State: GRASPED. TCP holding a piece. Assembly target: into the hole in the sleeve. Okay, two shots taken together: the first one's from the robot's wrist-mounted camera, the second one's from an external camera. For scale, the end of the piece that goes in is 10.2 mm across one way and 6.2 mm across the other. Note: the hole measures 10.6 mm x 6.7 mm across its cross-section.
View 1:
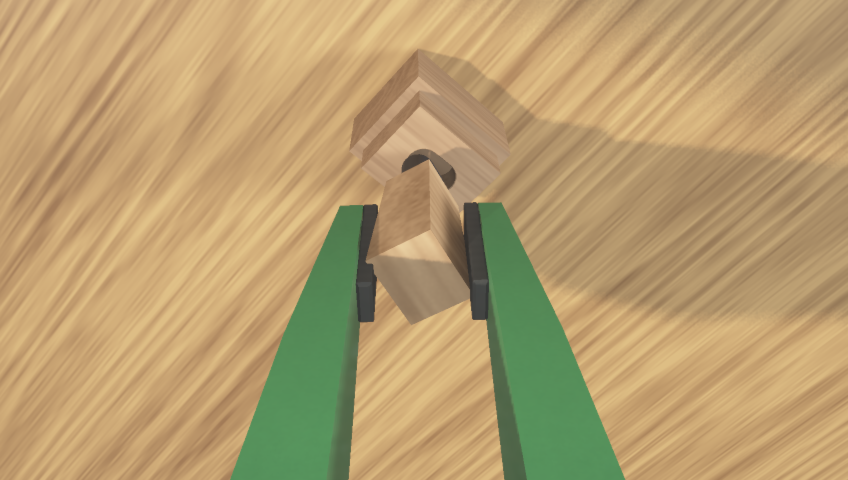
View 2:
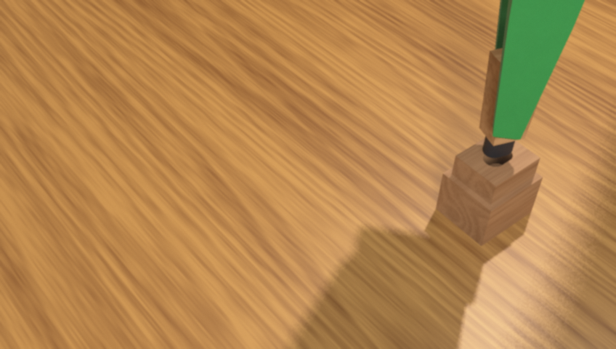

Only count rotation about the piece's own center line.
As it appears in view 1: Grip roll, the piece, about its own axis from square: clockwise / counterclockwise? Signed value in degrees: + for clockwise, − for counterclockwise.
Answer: -29
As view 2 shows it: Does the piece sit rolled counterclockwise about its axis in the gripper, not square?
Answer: Yes
